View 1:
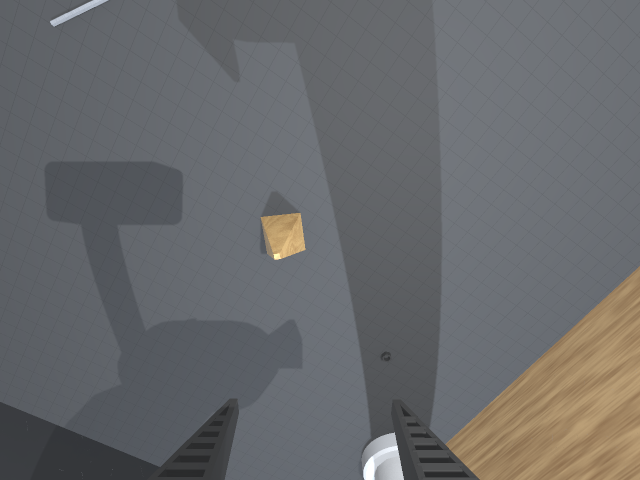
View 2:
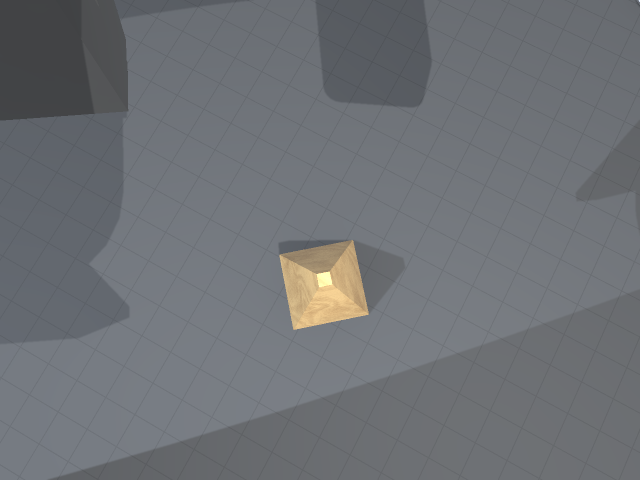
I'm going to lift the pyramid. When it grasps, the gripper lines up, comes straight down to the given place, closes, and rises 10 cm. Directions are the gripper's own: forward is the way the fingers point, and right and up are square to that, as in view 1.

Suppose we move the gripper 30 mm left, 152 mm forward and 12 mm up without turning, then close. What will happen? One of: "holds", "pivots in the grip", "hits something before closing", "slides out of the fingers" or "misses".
holds

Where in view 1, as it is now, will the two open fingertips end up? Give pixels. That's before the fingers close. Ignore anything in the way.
(241, 248) and (321, 249)

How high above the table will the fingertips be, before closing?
34 mm
